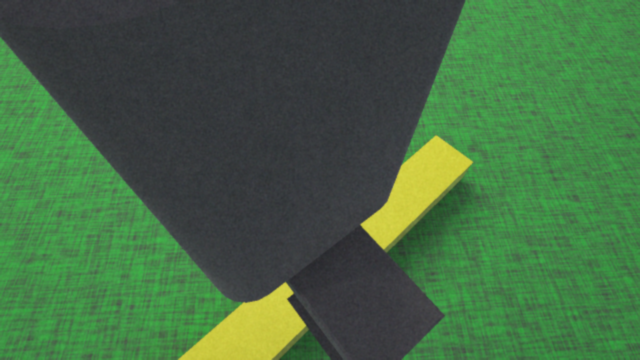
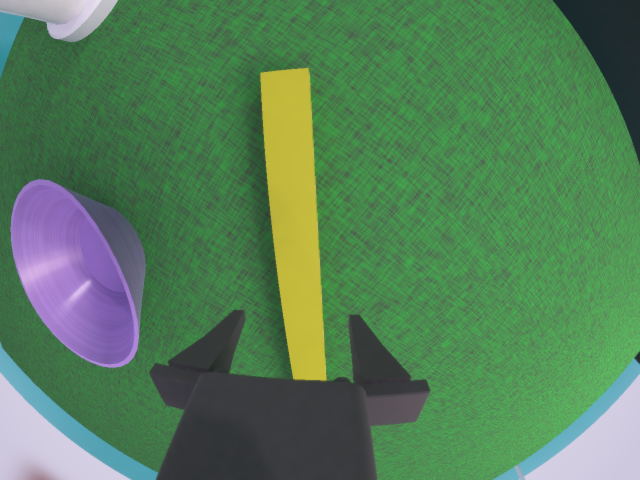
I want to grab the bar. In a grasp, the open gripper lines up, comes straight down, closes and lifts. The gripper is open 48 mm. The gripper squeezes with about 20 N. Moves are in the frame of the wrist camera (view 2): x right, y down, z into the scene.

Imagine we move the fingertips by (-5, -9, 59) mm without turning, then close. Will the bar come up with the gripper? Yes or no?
Yes

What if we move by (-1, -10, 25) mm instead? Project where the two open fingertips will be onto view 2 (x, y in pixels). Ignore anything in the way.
(255, 284) and (342, 288)

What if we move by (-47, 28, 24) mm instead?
(186, 342) and (261, 351)

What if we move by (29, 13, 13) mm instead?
(307, 333) and (399, 333)

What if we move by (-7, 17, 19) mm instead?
(244, 334) and (332, 338)
